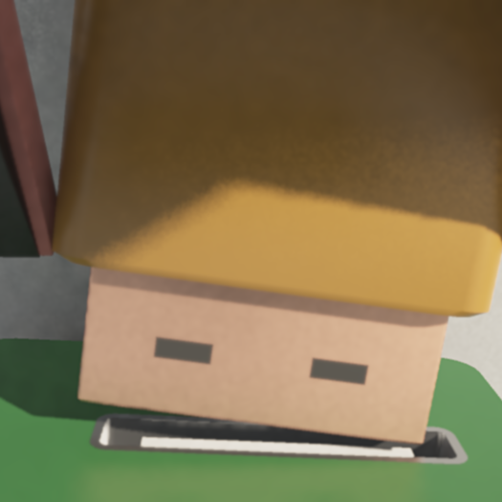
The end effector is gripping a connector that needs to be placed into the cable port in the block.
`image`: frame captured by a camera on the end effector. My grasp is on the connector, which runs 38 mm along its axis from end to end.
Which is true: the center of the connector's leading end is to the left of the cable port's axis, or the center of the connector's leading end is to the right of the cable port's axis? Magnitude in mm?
Left, 2.5 mm
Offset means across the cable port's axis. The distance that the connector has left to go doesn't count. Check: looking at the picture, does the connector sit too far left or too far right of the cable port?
Too far left
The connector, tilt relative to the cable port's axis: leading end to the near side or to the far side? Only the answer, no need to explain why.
Near side
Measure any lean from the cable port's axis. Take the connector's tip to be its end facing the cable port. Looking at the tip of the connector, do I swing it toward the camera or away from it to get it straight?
Away
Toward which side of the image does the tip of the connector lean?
Left
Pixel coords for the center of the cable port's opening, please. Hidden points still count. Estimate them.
[278, 438]
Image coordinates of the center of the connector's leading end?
[250, 416]
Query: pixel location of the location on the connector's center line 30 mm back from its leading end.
[307, 50]
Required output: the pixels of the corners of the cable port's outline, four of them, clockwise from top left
[107, 418], [443, 432], [459, 459], [98, 445]
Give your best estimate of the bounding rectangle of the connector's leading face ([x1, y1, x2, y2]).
[76, 387, 423, 446]
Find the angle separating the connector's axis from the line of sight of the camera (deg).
72°
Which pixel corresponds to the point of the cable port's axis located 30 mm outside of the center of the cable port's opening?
[309, 69]
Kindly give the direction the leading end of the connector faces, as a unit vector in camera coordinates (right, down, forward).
[-0.14, 0.97, 0.22]
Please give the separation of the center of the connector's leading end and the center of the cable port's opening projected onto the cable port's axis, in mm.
1.7 mm
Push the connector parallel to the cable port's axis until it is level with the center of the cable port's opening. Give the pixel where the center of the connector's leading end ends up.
[249, 433]
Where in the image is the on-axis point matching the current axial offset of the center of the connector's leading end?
[279, 420]
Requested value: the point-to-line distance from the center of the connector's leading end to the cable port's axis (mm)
2.6 mm
